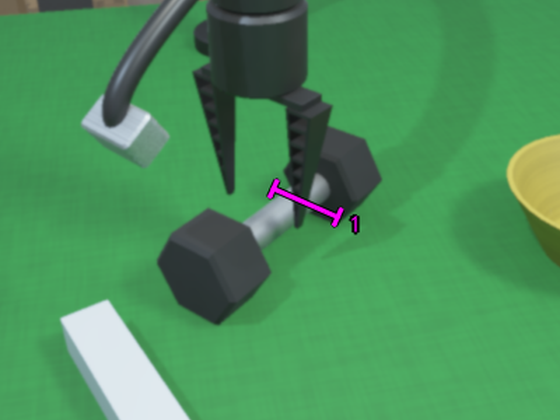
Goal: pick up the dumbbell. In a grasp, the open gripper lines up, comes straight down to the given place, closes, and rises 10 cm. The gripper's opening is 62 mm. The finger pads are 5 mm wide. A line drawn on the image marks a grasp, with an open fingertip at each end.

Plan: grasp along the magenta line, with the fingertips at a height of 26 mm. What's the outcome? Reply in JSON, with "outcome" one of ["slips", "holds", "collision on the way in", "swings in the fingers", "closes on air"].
{"outcome": "swings in the fingers"}
